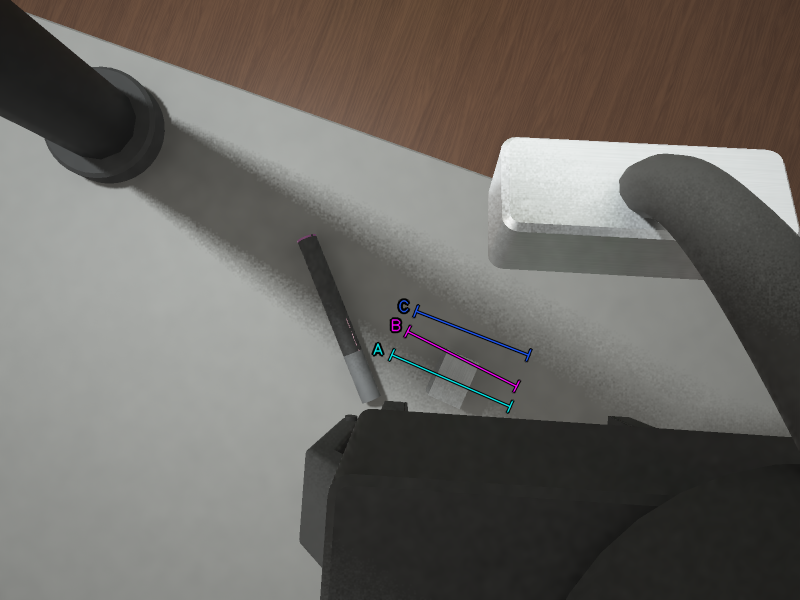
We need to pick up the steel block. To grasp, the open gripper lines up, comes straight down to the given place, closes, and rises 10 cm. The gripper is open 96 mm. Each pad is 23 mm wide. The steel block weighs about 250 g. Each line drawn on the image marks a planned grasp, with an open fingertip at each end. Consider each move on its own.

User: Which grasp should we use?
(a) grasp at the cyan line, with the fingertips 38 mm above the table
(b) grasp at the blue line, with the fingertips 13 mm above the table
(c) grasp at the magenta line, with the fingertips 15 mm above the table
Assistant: (c)
